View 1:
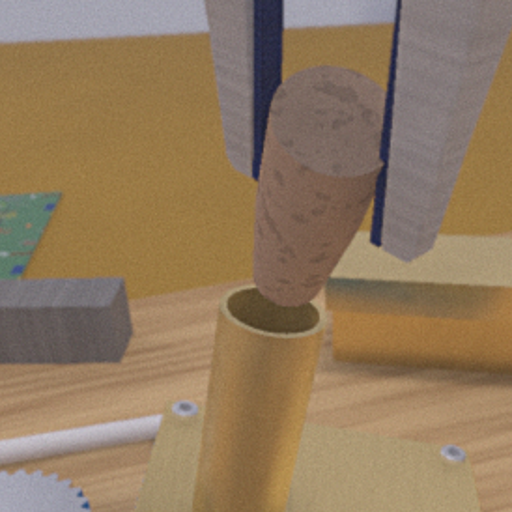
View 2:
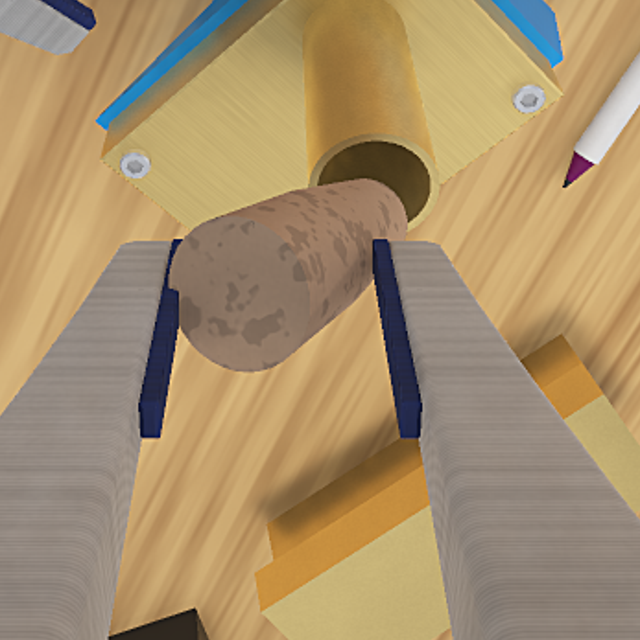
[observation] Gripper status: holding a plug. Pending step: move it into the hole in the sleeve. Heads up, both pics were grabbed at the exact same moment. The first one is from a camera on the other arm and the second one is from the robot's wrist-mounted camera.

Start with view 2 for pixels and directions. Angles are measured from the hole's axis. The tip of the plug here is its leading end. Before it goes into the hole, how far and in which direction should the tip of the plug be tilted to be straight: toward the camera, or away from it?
28° toward the camera

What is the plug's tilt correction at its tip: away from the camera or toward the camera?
The tip needs 28° toward the camera.

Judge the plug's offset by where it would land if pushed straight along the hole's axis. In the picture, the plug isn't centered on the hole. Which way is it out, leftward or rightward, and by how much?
Leftward, 1.8 mm

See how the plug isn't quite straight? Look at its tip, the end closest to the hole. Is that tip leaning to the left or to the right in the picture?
Right
